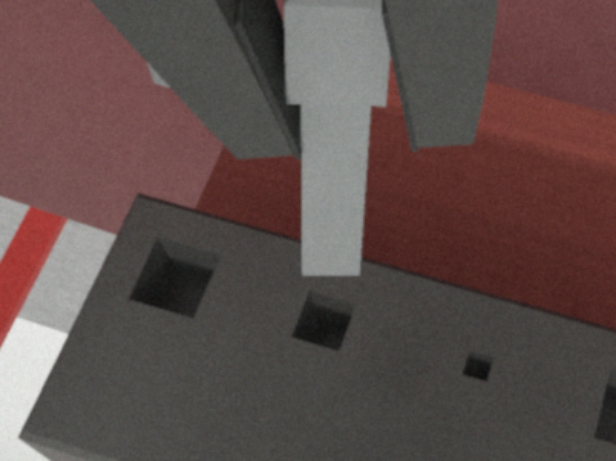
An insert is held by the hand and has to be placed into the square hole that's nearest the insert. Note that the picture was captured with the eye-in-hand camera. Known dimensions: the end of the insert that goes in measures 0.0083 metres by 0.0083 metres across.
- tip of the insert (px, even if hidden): x=331, y=252
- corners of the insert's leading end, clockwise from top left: x=306, y=231, x=356, y=231, x=356, y=274, x=305, y=274
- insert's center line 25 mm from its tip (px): x=334, y=152
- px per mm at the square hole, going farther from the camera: 5.4
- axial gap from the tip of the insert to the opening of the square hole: 33.9 mm
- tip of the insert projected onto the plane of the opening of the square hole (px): x=350, y=326
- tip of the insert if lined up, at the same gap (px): x=300, y=246
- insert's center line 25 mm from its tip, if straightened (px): x=312, y=180
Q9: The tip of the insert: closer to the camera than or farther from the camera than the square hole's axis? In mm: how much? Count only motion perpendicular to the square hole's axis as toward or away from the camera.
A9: 2.4 mm closer
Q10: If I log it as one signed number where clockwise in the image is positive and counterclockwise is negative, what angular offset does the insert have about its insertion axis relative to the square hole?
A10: -19.6°
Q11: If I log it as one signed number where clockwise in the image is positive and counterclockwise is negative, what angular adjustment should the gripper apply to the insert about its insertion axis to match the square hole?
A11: 19.6°
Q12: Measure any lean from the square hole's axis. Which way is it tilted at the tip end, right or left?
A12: left
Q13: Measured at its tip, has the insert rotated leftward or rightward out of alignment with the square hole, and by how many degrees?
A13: Leftward, 8.8°
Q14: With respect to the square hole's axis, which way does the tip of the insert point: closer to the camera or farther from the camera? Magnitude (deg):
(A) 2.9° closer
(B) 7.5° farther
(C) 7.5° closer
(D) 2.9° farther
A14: C
